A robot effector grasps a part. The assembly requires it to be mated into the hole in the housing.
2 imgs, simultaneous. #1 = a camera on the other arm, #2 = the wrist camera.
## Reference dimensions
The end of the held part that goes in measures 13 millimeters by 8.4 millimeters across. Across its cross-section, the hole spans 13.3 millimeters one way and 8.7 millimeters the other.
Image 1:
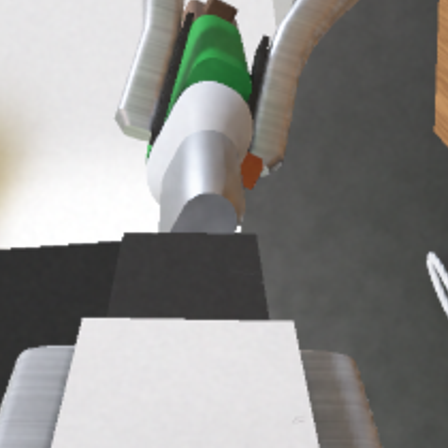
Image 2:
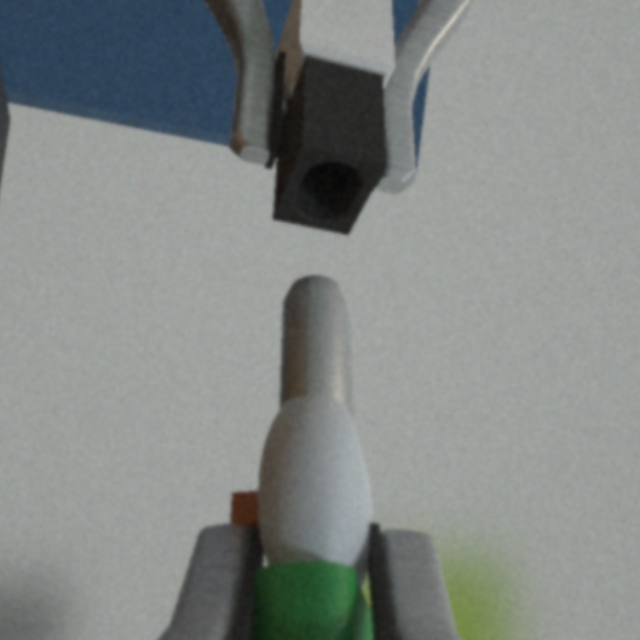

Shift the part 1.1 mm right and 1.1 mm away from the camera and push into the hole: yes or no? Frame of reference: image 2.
No. Swing the part's tail end 2° away from the camera, pivoting on its tip. Roll it 26° clockwise, as seen from its tail end. Then make that move, and slide it straight in.

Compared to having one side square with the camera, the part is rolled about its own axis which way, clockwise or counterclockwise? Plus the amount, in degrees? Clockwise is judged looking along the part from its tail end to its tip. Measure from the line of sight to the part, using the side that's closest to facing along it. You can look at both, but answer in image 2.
9° counterclockwise

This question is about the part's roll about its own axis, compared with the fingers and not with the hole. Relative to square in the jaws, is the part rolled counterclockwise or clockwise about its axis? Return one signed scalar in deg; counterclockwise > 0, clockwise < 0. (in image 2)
10

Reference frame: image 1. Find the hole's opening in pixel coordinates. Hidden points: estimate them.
(188, 317)

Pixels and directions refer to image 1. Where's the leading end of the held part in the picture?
(201, 232)

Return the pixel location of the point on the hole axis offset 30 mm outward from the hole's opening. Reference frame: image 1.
(190, 205)

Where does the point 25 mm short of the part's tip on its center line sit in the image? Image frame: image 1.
(199, 156)

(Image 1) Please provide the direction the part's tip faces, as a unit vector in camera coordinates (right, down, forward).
[0.00, 0.22, -0.98]

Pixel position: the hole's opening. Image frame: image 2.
(327, 193)

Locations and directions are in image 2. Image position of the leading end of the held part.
(317, 297)

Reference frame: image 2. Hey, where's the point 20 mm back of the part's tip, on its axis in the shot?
(317, 433)

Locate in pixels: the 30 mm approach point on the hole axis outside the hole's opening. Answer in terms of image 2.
(324, 369)

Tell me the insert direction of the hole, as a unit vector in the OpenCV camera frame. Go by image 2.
[0.01, -0.82, 0.58]

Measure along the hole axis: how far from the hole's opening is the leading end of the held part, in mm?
19.6 mm

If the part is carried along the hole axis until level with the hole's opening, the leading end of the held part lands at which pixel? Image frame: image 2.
(319, 188)

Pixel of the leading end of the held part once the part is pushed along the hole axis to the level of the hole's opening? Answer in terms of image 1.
(202, 310)

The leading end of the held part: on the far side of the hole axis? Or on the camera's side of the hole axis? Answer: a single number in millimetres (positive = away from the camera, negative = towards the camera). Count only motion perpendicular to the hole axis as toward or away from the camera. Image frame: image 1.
-0.7
